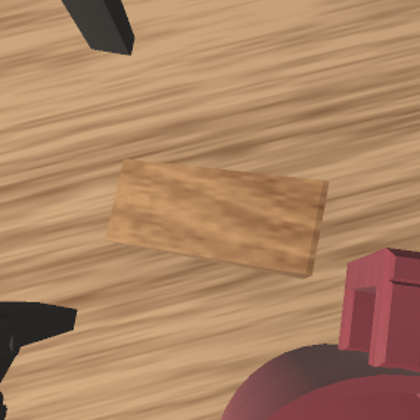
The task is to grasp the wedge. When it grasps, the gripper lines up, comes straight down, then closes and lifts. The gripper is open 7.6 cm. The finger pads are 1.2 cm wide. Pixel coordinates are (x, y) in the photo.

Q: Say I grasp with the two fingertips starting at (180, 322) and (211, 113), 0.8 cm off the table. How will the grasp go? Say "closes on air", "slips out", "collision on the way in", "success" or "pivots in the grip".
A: success
